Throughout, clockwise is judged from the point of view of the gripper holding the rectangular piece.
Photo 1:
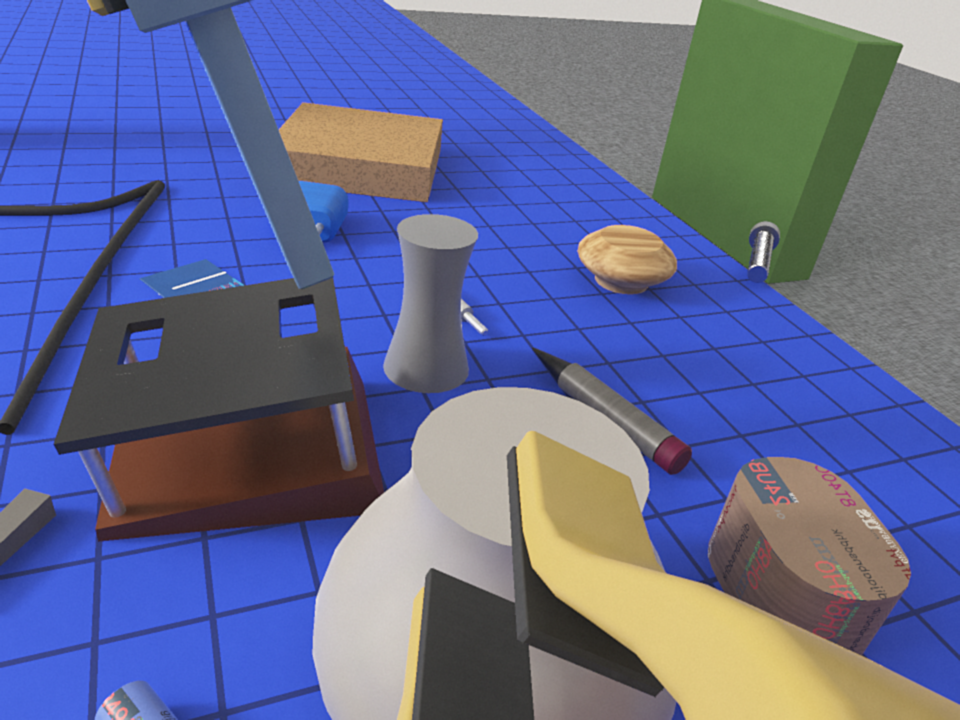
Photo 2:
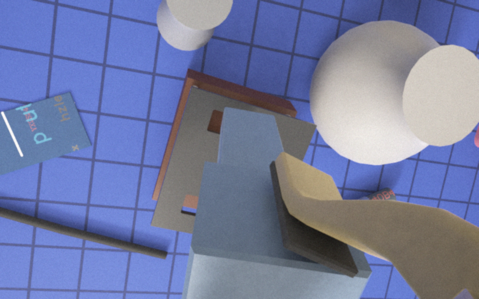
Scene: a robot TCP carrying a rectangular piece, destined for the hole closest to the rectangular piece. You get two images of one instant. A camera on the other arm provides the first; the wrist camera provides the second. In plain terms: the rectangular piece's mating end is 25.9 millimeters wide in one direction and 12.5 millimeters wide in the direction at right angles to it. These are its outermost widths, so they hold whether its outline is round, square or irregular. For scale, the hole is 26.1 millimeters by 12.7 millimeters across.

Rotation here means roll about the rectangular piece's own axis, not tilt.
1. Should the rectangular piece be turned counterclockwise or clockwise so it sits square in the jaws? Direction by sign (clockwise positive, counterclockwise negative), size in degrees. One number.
18.4
